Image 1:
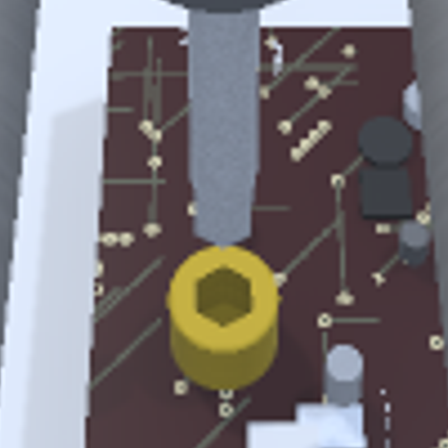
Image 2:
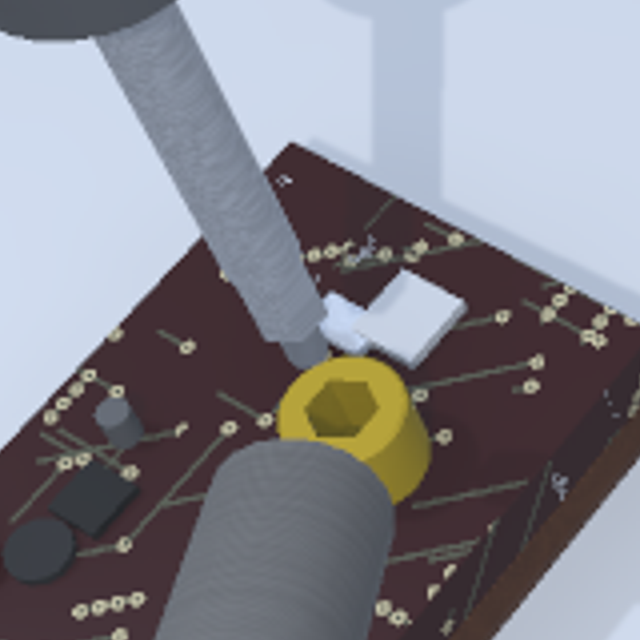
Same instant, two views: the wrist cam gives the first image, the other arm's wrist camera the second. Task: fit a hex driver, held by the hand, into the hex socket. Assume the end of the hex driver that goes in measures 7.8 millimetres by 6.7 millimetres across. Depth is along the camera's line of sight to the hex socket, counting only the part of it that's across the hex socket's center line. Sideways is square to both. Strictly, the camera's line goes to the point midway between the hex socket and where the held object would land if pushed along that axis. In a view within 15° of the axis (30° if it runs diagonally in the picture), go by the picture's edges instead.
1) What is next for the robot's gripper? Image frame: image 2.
It's lined up and straight, so slide it straight in.
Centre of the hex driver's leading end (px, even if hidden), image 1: (223, 221)
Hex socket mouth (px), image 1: (223, 295)
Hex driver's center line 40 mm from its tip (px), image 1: (223, 18)
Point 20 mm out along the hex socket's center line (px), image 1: (223, 210)
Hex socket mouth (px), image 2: (341, 408)
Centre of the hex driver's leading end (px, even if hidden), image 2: (292, 316)
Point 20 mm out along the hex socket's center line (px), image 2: (286, 303)
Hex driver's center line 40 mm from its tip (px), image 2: (157, 62)
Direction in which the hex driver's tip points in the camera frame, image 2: [0.09, 0.50, 0.86]
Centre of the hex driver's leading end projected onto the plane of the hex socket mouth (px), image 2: (341, 408)
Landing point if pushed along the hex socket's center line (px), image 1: (224, 295)
